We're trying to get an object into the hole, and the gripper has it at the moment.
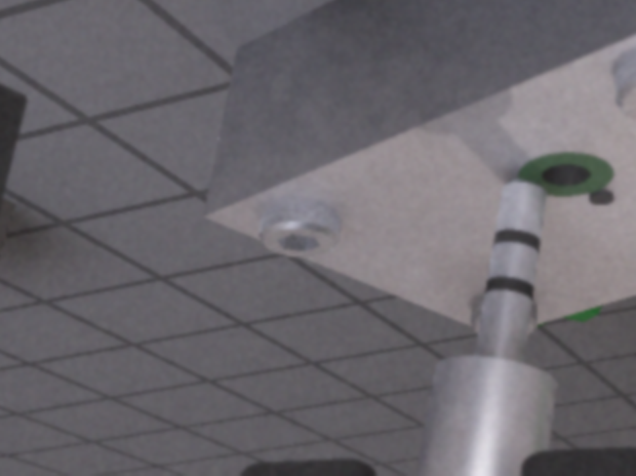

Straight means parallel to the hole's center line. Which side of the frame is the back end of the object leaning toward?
Left

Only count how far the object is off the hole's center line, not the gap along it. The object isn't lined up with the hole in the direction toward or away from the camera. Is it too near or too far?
Too far

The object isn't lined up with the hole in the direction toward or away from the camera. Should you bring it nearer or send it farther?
Nearer

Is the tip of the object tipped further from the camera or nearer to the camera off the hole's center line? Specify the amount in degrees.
2° nearer

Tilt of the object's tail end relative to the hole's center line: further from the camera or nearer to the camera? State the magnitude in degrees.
2° further
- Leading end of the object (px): (525, 185)
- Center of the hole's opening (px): (566, 174)
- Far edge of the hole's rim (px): (565, 185)
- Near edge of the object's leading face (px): (525, 179)
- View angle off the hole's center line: 64°

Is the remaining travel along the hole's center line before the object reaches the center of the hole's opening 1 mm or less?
Yes
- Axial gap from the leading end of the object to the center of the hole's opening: 0 mm
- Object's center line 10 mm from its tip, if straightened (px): (525, 316)
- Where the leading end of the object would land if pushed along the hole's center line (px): (525, 181)
